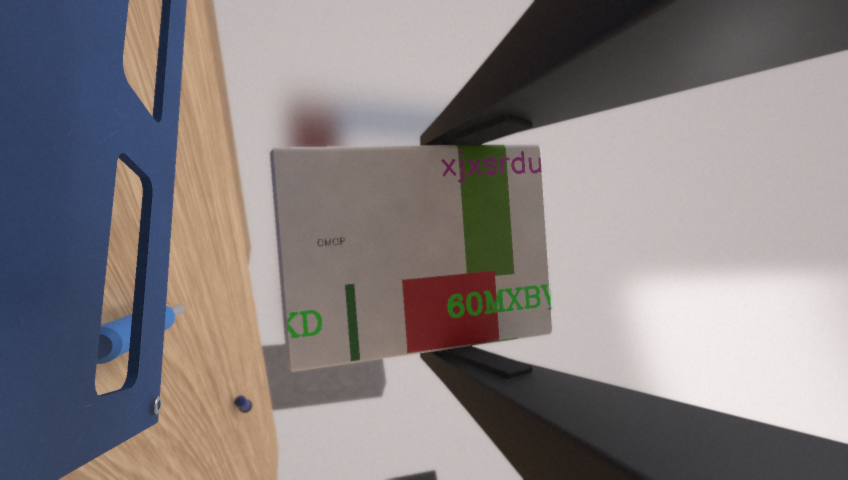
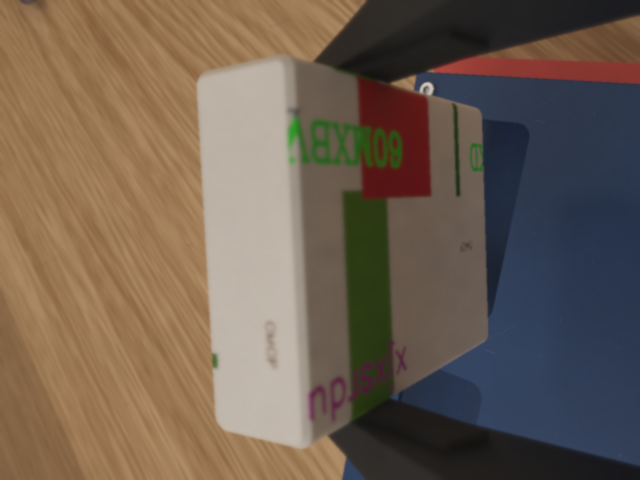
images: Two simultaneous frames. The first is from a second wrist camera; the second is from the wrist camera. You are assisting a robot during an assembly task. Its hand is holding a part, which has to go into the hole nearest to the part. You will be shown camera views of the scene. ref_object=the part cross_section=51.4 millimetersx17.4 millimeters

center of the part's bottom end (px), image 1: [282, 259]
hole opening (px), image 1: [128, 272]
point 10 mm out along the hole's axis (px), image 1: [175, 271]
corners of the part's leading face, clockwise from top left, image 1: [269, 150], [279, 164], [294, 351], [287, 369]
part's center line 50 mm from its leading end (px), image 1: [474, 244]
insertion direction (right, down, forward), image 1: [-0.96, 0.01, -0.30]
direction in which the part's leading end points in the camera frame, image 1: [-0.97, 0.08, -0.24]
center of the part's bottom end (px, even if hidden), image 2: [448, 226]
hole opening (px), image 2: [474, 218]
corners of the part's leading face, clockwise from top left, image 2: [413, 120], [478, 111], [485, 338], [421, 332]
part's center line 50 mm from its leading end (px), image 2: [322, 244]
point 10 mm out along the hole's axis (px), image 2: [458, 217]
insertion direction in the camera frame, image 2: [0.62, -0.01, 0.78]
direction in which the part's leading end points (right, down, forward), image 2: [0.57, -0.08, 0.82]
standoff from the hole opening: 35.7 mm
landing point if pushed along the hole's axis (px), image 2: [509, 228]
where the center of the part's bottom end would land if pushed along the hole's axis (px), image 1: [107, 262]

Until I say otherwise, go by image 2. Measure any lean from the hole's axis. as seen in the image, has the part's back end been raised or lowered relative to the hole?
it's been lowered.

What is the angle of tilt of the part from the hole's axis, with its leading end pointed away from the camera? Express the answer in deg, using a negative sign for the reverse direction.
4

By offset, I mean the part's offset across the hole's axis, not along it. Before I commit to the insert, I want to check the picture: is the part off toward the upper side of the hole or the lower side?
It's off toward the lower side in the picture.

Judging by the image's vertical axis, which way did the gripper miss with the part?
Down

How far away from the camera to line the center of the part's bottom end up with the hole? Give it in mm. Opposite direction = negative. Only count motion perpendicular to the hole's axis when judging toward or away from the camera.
10.1

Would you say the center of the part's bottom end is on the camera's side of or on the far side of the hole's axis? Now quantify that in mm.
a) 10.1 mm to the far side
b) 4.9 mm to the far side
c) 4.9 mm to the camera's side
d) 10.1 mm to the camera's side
d

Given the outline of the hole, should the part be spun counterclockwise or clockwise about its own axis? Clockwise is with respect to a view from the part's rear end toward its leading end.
clockwise

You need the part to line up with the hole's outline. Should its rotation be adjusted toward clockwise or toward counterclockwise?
It should be adjusted toward clockwise.

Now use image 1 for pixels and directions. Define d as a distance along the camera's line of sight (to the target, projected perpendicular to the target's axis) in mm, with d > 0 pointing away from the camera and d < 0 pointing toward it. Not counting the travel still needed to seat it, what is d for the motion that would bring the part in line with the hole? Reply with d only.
10.1

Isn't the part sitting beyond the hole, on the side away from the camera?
No
